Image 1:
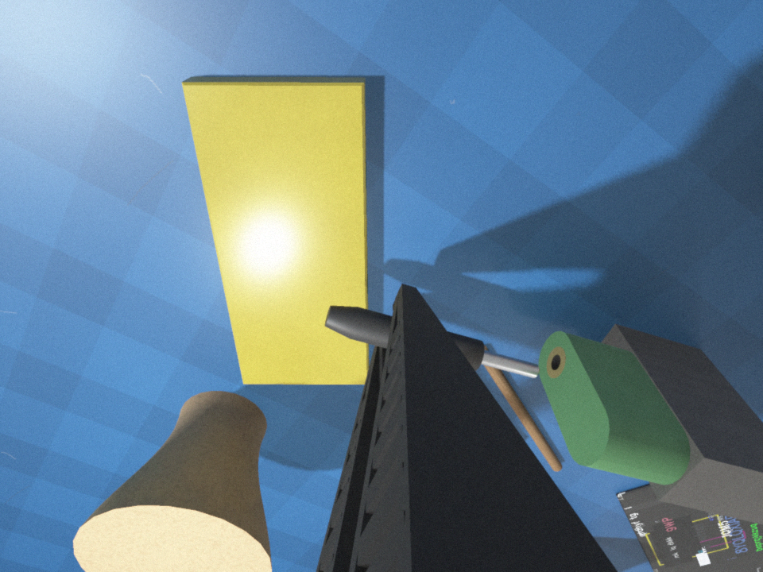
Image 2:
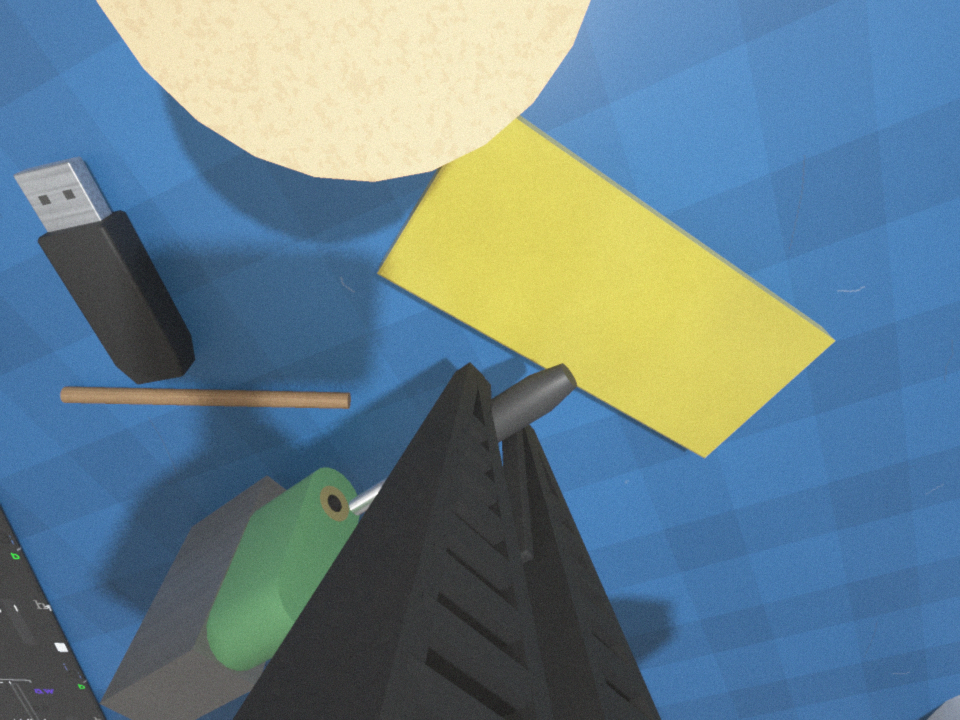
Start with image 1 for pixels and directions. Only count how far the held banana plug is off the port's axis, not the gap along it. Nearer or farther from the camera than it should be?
nearer
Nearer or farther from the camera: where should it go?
farther
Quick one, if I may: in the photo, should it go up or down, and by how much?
Up, 3.9 mm
